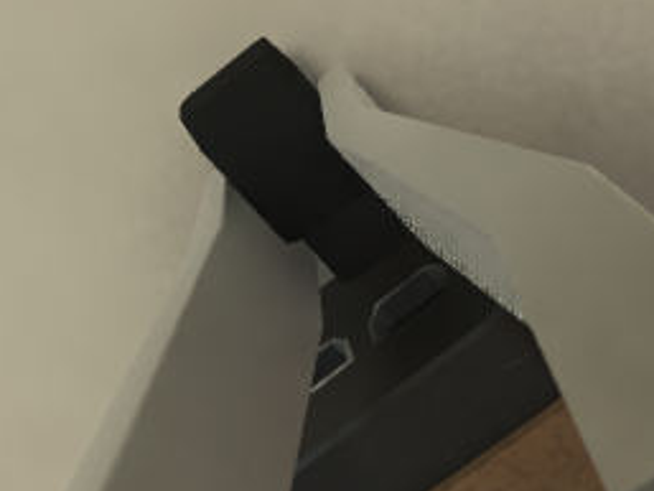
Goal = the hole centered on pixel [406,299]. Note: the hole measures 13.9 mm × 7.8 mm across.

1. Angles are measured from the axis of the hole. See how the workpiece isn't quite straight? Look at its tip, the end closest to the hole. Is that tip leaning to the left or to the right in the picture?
Left
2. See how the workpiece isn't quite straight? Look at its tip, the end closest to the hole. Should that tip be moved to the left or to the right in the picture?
Right
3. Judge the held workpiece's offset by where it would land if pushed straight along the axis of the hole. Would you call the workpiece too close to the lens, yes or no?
No
